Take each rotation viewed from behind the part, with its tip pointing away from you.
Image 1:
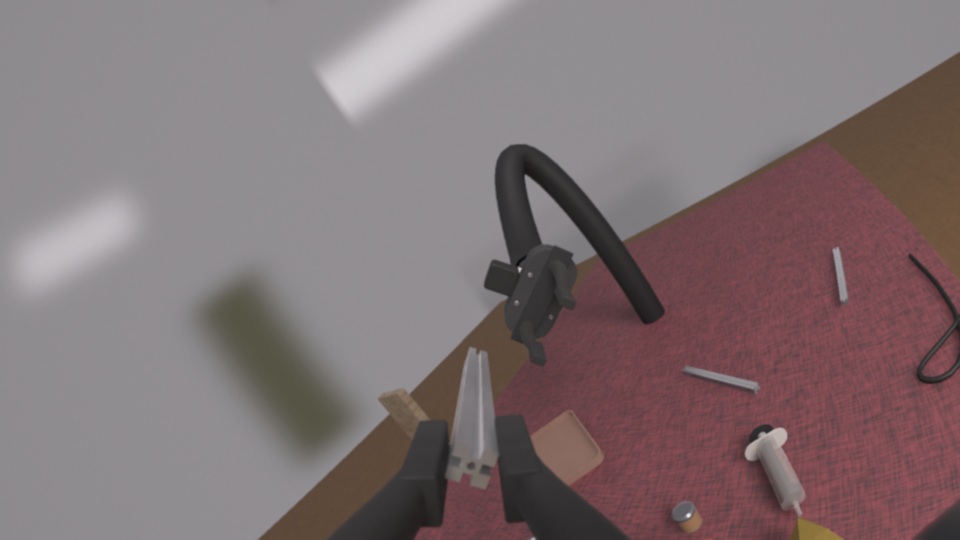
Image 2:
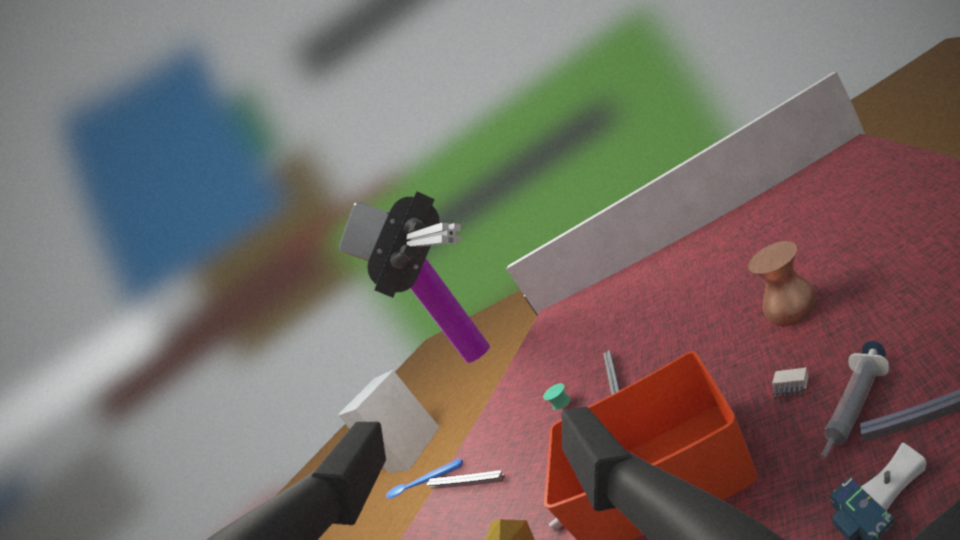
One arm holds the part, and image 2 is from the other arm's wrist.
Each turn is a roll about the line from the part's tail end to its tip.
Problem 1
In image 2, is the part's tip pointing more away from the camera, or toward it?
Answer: toward
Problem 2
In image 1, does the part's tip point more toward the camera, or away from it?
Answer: away
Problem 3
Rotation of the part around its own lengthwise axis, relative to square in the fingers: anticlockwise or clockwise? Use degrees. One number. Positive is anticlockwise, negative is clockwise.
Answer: -22
